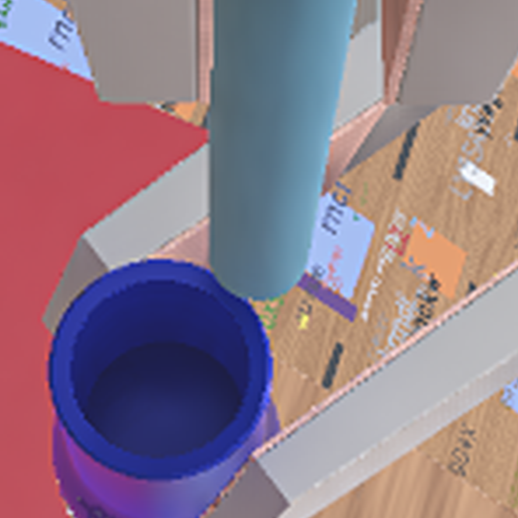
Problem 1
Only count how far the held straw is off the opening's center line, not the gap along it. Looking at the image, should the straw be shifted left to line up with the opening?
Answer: Yes

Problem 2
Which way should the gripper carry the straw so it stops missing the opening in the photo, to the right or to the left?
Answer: It should carry it to the left.

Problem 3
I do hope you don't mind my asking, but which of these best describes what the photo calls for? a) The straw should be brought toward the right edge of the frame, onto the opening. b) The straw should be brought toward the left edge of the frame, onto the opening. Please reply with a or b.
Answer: b

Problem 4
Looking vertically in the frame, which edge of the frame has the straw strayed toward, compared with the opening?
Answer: The top edge

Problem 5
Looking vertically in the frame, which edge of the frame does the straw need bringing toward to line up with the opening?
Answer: The bottom edge
